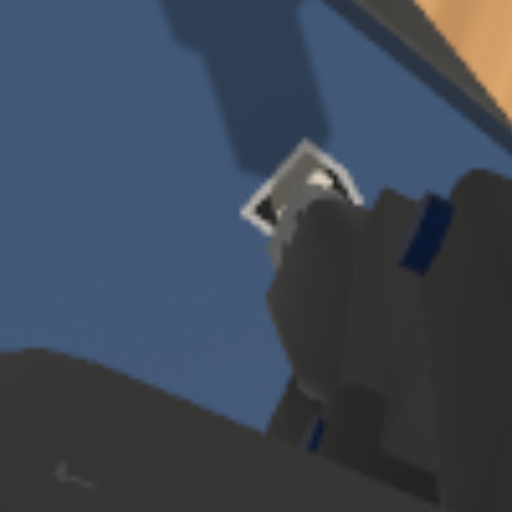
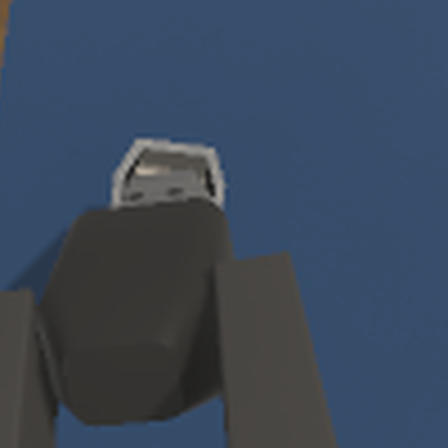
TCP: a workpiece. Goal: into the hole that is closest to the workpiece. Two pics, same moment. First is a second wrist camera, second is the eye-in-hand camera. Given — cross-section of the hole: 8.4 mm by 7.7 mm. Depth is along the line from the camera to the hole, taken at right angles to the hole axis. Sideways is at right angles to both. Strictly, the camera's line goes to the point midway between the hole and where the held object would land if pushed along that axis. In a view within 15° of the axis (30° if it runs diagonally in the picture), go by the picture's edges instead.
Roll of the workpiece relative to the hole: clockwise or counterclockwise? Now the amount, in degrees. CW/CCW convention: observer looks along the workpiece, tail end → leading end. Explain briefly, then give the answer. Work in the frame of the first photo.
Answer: Across its leading end, its midline runs from (299, 258) to (330, 187)
Matched to the hole, that would run from (288, 253) to (340, 193)
So it's rolled about 18° counterclockwise
Final answer: counterclockwise, 18°
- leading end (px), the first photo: (314, 223)
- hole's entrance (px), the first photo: (306, 201)
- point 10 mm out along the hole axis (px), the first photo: (327, 244)
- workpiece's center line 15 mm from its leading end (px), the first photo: (344, 280)
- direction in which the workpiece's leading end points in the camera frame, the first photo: [-0.15, -0.45, 0.88]
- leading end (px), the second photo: (168, 206)
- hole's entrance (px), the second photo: (168, 189)
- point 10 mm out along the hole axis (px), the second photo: (165, 222)
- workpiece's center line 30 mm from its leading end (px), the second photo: (130, 355)
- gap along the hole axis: 5.0 mm
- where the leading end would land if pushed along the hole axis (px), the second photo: (170, 190)
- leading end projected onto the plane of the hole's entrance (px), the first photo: (304, 202)
